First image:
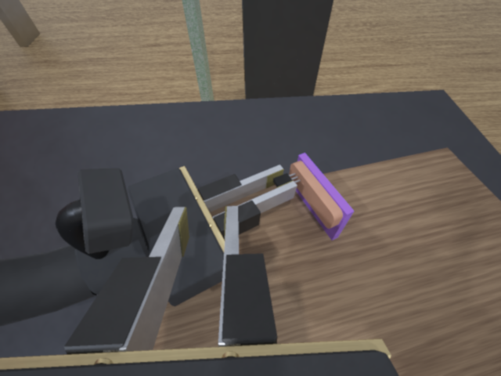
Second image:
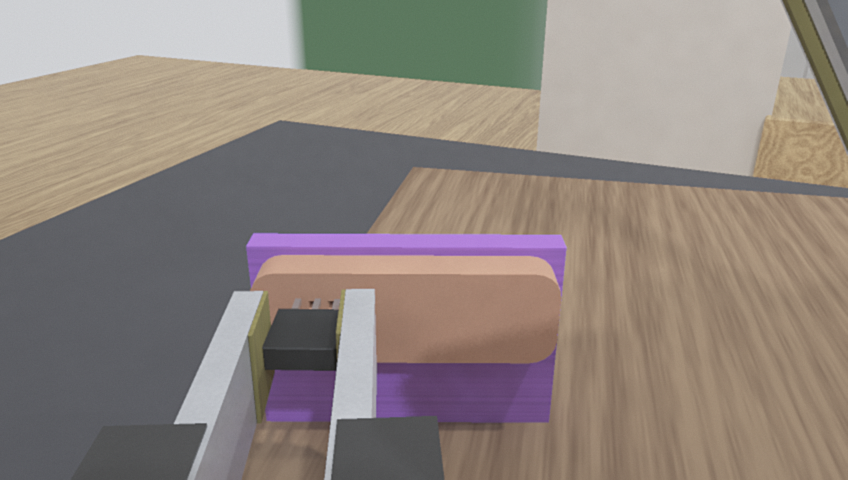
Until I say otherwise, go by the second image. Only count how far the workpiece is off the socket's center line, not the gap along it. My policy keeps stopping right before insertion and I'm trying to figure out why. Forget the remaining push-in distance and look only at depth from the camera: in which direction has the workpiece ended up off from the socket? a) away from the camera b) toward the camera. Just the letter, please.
b
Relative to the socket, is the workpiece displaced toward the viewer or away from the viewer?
Toward the viewer
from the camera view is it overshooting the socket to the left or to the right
to the left
